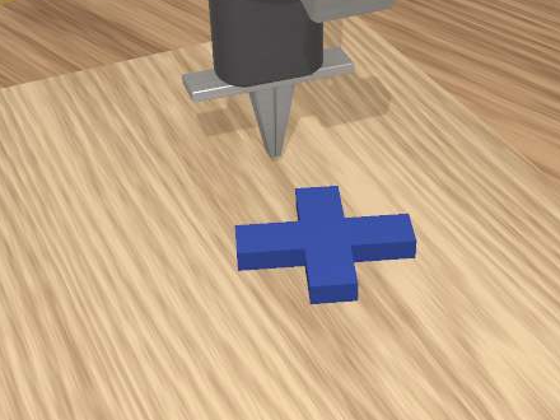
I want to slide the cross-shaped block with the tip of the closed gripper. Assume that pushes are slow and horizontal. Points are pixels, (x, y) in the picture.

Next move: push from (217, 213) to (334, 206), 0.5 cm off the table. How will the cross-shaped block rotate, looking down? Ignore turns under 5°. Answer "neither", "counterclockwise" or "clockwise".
clockwise
